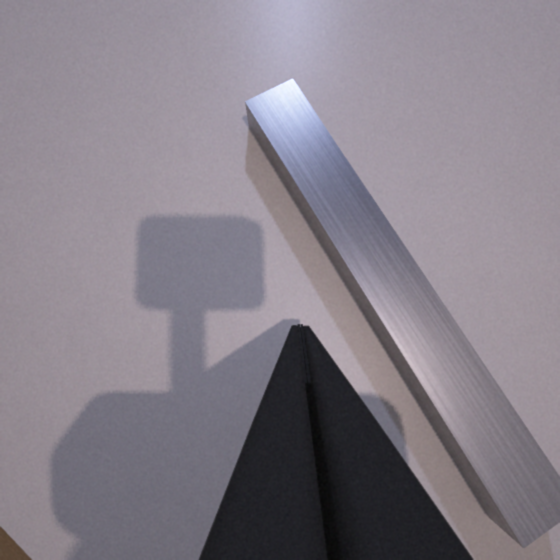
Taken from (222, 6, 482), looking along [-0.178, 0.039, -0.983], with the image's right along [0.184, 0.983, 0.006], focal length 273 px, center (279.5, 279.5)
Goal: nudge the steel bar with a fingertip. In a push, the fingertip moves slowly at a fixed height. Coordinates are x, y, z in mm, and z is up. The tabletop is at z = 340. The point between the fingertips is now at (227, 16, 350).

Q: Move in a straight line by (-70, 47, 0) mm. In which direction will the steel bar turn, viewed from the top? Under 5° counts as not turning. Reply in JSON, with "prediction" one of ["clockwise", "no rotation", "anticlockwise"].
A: {"prediction": "clockwise"}
